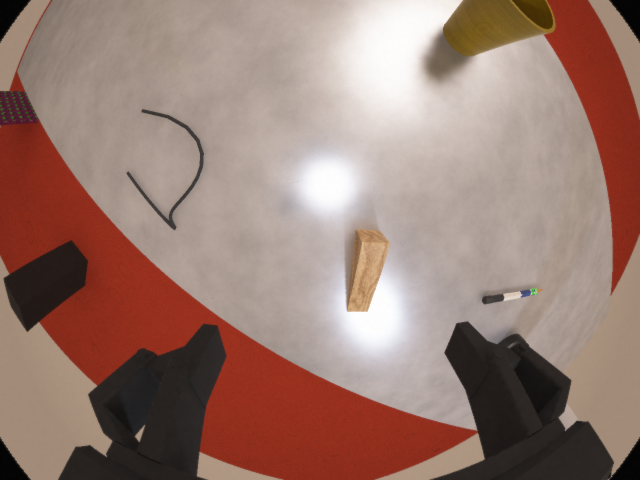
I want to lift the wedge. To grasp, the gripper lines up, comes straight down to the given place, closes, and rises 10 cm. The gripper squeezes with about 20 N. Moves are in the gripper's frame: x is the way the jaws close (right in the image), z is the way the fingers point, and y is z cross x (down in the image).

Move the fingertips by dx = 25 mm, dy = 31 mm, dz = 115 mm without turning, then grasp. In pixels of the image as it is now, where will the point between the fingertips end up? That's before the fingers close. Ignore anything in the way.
(356, 278)

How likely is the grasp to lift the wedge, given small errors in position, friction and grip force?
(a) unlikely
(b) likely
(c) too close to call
c
